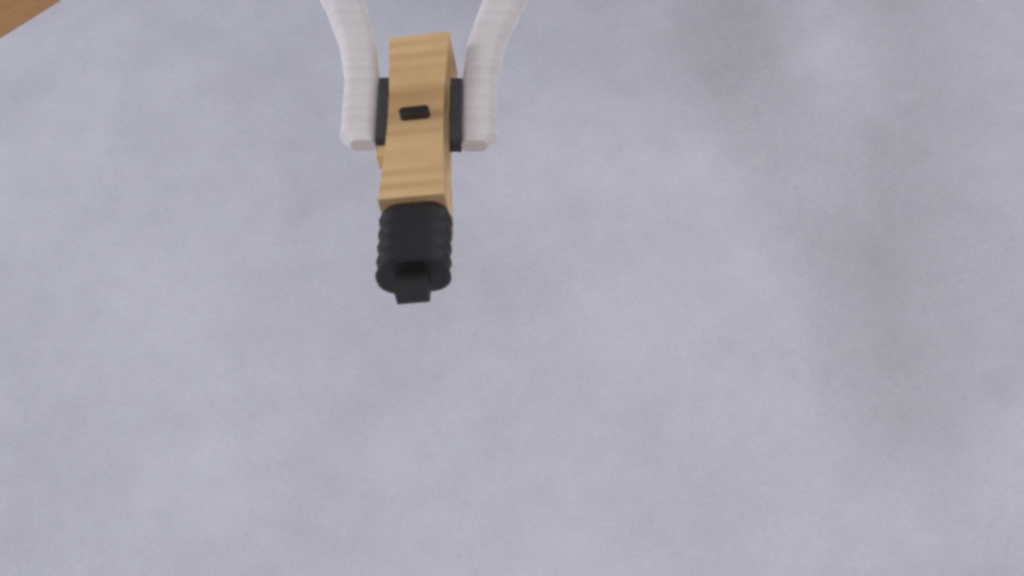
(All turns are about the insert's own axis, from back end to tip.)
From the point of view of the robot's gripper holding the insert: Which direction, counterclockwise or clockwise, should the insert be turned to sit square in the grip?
counterclockwise
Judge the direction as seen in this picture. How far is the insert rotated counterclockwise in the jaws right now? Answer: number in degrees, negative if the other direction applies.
8
